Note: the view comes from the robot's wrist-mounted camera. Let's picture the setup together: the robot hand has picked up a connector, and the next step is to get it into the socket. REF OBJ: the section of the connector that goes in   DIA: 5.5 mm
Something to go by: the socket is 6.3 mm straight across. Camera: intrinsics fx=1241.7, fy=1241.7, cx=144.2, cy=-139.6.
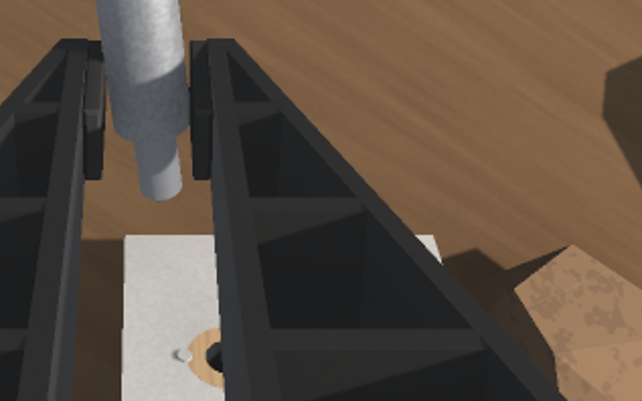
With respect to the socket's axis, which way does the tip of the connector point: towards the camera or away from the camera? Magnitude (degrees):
0°
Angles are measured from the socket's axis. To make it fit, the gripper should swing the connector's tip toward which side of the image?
Left
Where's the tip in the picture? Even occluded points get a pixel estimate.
x=161, y=192
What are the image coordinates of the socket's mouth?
x=227, y=357
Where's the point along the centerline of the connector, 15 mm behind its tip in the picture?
x=148, y=93
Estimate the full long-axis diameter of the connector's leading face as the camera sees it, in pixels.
29
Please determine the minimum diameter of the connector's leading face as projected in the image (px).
18
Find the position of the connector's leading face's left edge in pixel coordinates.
x=147, y=193
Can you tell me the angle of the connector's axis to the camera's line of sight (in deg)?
54
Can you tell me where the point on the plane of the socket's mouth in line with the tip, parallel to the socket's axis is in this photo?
x=160, y=353
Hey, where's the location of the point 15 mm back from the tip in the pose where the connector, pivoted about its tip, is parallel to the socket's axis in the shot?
x=162, y=93
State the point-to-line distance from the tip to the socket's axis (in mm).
9.3
